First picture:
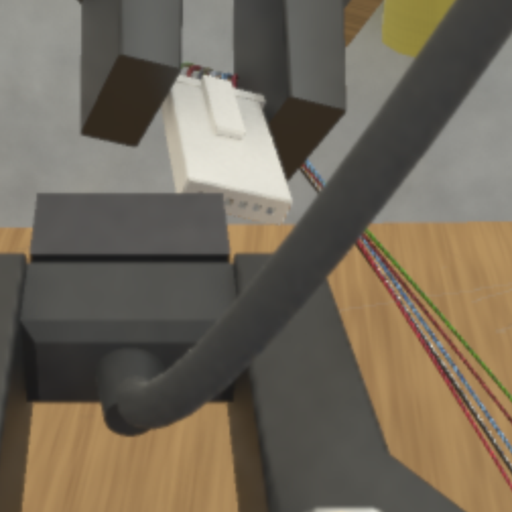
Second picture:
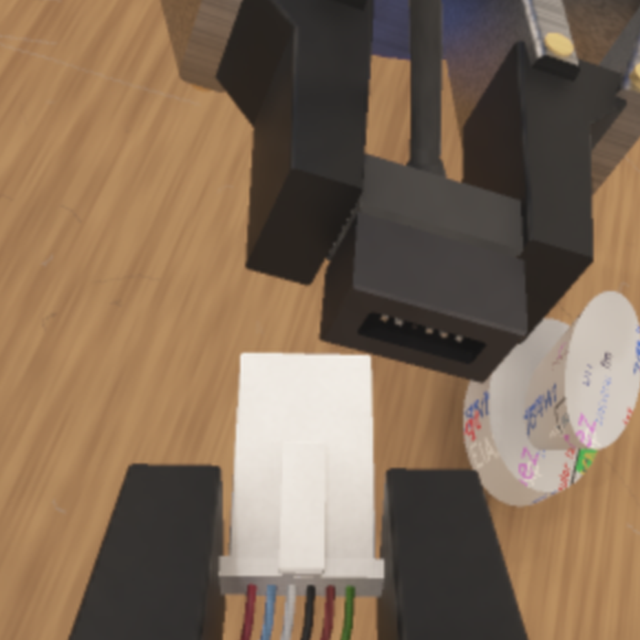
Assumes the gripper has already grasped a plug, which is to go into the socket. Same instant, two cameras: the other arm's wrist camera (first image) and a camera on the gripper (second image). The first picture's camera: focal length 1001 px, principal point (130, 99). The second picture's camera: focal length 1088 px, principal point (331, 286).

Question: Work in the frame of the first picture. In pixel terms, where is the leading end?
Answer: (235, 203)

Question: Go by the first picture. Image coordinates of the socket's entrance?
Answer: (130, 229)

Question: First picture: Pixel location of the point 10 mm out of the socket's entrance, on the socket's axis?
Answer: (130, 182)

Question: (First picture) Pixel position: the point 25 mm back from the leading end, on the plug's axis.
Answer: (210, 104)

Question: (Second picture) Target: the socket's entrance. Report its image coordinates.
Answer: (421, 338)

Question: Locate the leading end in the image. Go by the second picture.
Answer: (306, 363)

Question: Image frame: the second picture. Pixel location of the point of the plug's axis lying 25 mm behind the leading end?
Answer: (301, 566)

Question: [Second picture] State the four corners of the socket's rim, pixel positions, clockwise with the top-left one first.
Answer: (370, 311), (488, 343), (470, 364), (355, 334)

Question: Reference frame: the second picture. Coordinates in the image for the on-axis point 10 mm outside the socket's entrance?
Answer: (420, 407)

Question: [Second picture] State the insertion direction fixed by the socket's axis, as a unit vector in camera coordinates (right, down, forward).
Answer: [0.07, -0.78, 0.63]

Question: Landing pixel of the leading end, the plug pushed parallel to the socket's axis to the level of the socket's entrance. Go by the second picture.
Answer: (310, 315)

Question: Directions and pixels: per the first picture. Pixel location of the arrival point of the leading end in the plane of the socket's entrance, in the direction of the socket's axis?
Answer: (240, 237)

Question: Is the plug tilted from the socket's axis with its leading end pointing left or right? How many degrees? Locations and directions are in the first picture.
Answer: right, 4°

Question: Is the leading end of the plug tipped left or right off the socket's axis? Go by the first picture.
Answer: right

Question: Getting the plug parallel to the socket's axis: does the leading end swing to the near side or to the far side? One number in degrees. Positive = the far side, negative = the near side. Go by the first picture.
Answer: -1

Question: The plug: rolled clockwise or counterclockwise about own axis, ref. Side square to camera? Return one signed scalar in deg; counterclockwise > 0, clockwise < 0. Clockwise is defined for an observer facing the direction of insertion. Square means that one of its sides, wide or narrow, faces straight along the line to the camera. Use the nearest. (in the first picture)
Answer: 32

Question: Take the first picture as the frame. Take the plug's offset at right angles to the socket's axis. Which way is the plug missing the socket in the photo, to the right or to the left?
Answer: It's missing it to the right.

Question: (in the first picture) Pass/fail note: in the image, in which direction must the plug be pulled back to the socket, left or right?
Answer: Left

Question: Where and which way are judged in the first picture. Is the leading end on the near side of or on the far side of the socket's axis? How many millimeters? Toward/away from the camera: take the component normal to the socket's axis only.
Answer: far side, 2.5 mm

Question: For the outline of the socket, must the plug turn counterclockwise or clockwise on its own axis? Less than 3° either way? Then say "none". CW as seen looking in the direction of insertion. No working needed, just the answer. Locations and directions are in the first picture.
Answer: clockwise

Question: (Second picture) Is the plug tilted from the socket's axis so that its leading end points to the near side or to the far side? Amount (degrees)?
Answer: near side, 1°

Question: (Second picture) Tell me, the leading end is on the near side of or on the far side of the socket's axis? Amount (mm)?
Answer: near side, 3.4 mm

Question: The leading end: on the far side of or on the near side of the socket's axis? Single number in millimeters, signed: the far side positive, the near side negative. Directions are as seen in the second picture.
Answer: -3.4
